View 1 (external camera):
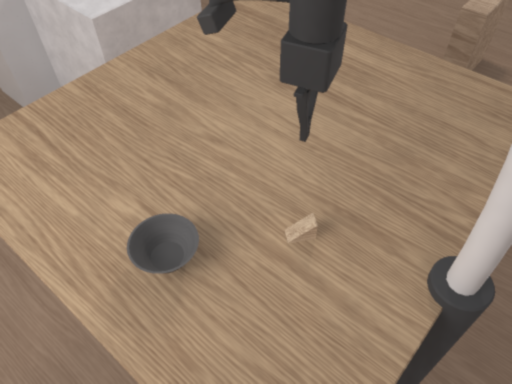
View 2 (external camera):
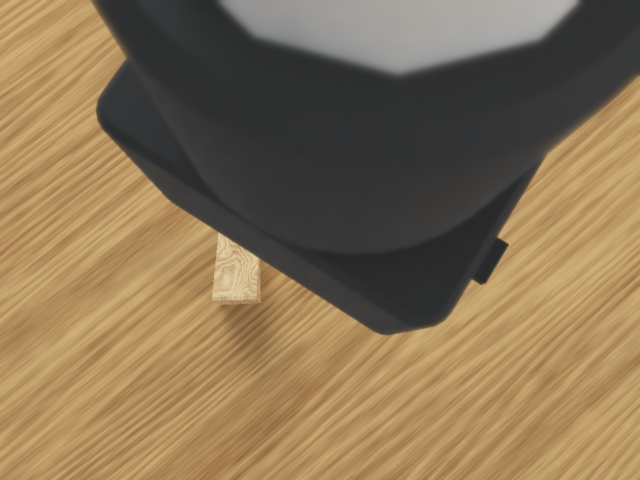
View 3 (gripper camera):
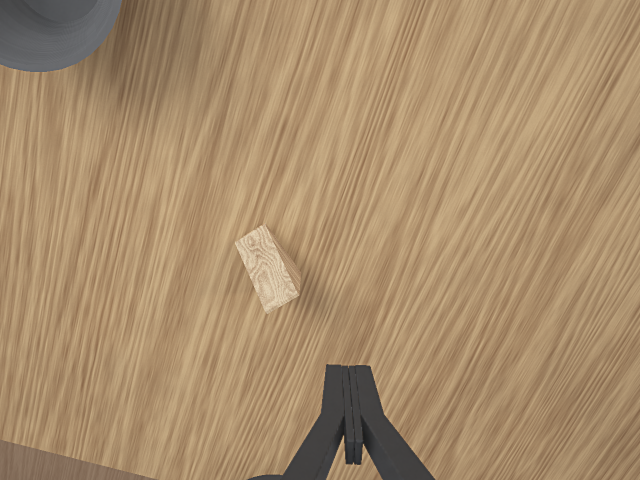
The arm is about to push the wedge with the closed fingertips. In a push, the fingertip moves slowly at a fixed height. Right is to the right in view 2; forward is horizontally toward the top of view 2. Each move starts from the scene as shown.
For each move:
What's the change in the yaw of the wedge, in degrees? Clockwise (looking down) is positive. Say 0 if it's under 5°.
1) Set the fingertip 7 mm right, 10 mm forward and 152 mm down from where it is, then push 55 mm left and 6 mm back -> -34
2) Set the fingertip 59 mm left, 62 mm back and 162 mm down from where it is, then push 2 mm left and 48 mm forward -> 18
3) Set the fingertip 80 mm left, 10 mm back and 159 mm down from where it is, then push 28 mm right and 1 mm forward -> -45
